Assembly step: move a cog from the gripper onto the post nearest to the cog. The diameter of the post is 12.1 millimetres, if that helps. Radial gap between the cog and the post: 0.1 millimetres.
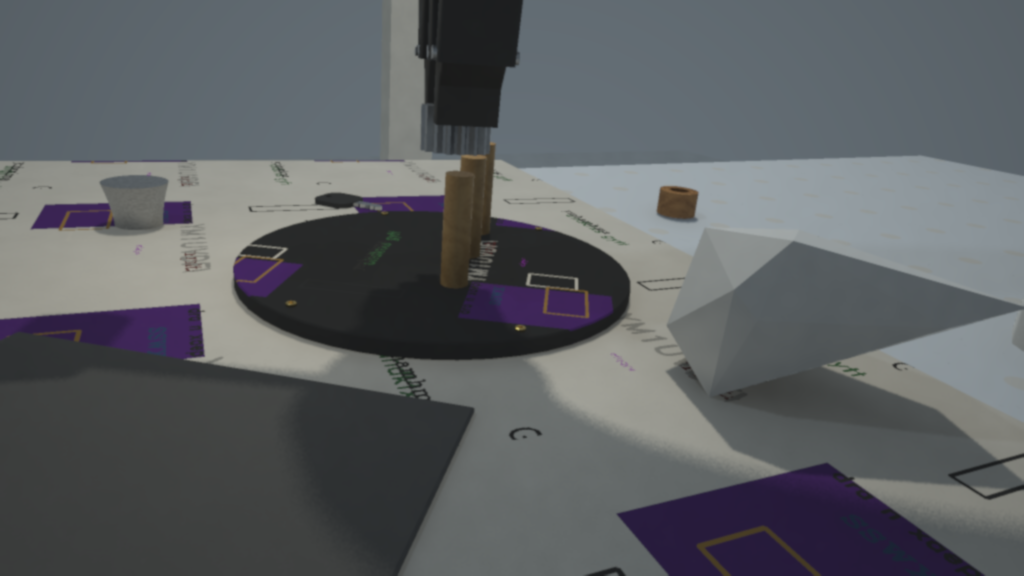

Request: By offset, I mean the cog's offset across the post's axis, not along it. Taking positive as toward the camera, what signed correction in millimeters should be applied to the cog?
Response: -7.8 mm
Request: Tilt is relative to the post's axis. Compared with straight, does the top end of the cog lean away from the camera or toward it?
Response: away
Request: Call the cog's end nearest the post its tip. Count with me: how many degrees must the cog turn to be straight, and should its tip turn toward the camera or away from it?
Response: 4 degrees, away from the camera.
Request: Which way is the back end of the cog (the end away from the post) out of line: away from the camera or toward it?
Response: Away from the camera
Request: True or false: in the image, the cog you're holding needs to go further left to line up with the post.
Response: False
